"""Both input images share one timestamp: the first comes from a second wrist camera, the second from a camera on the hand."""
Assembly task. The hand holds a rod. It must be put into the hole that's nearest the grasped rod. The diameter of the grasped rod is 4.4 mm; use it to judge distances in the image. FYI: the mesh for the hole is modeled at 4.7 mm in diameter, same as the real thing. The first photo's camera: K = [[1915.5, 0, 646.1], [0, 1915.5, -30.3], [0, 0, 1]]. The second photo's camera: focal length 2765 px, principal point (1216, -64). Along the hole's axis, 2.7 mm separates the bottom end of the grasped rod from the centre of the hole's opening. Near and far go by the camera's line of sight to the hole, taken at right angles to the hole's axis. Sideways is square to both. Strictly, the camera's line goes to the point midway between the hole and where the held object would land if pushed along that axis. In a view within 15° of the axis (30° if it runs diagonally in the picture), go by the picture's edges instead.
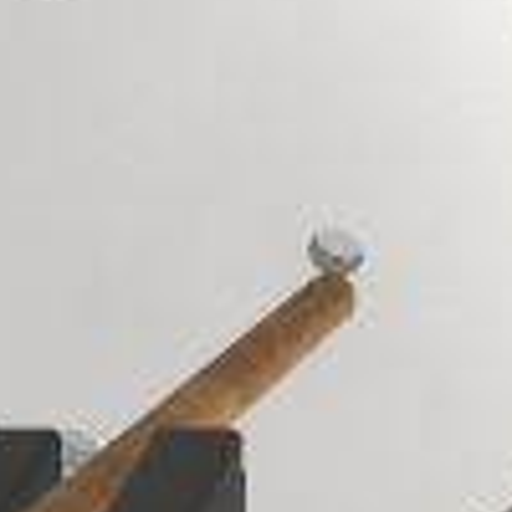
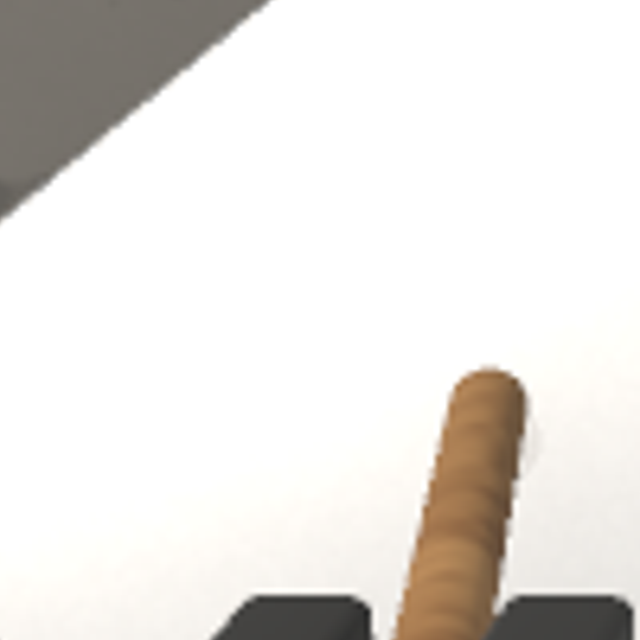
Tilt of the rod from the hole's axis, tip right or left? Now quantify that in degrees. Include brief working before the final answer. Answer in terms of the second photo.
Tip at (489, 402)
30 mm back along its center line: (445, 623)
If it were straight, that would be at (377, 454)
The difference has a component of 66.5 px right
At about 21.55 px/mm, that's 66.5 / 21.55 = 3.1 mm
Its rear end leans asin(3.1 / 30) = 6° that way, so its tip points left
=> 6 degrees left
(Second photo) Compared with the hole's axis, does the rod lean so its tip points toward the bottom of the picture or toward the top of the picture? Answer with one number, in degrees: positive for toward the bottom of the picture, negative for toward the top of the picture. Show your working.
Tip at (489, 402)
30 mm back along its center line: (445, 623)
If it were straight, that would be at (377, 454)
The difference has a component of 173.7 px toward the bottom of the picture
At about 21.43 px/mm, that's 173.7 / 21.43 = 8.1 mm
Its rear end leans asin(8.1 / 30) = 16° that way, so its tip points toward the top of the picture
=> -16
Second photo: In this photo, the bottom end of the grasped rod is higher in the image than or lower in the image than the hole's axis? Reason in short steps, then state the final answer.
Tip at (489, 402), hole at (500, 443)
Gap along the axis ≈ 2.7 mm
Pushed straight in, it lands at (497, 398)
Its miss has a component of 44.2 px toward the top of the picture
Scale that way ≈ 17.17 px/mm
Offset = 44.2 / 17.17 = 2.6 mm
=> higher
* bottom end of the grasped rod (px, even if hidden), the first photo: (332, 296)
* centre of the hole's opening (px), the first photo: (335, 252)
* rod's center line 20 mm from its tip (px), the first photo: (239, 376)
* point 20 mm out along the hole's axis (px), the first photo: (273, 394)
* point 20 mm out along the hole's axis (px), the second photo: (434, 480)
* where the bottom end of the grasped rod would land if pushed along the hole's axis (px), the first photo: (340, 279)
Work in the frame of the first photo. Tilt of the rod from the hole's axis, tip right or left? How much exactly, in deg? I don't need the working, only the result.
12 degrees right
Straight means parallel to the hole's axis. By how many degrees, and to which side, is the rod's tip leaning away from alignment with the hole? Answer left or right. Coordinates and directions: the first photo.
12 degrees, right
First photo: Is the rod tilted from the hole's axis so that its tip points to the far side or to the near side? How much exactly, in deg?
12 degrees to the far side
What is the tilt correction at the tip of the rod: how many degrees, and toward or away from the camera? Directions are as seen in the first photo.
12° toward the camera
